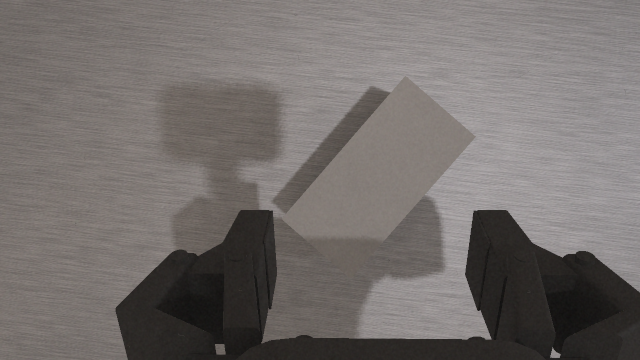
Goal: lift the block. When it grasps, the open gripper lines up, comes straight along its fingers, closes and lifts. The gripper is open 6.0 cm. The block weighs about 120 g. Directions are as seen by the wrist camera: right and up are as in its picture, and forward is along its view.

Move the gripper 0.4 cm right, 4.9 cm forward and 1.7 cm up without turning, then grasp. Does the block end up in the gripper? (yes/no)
no
